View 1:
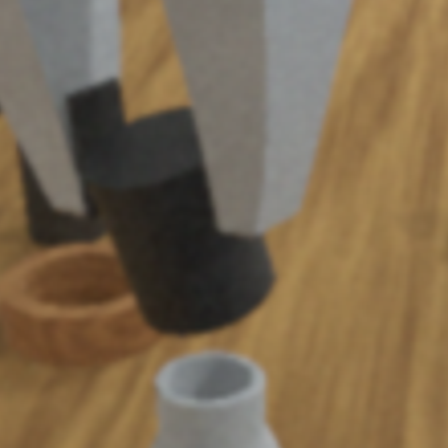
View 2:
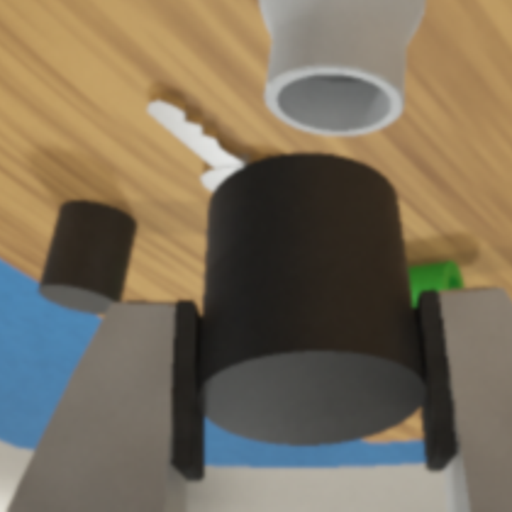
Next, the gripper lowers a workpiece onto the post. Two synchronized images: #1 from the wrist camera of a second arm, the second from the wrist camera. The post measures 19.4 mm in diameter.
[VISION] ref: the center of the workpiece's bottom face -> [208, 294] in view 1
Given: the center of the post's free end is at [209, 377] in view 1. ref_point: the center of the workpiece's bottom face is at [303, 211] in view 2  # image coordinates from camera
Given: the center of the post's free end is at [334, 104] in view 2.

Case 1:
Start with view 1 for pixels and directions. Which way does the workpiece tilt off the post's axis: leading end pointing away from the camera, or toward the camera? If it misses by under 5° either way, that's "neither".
away
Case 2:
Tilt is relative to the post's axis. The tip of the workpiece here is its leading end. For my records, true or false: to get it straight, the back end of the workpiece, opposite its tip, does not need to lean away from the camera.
False
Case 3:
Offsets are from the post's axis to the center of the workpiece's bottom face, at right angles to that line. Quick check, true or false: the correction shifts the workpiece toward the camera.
False
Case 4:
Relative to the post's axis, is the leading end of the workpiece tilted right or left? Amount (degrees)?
right, 14.2°
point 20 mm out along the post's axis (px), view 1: [204, 275]
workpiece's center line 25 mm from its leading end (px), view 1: [162, 165]
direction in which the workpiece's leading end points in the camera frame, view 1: [0.27, 0.72, 0.64]
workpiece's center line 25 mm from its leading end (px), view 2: [310, 376]
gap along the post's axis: 18.1 mm
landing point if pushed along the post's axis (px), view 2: [315, 94]
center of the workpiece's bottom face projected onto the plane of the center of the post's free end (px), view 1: [213, 387]
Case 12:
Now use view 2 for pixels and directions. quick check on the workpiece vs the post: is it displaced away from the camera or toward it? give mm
toward the camera, 2.2 mm
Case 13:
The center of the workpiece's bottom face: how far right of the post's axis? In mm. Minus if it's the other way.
-2.7
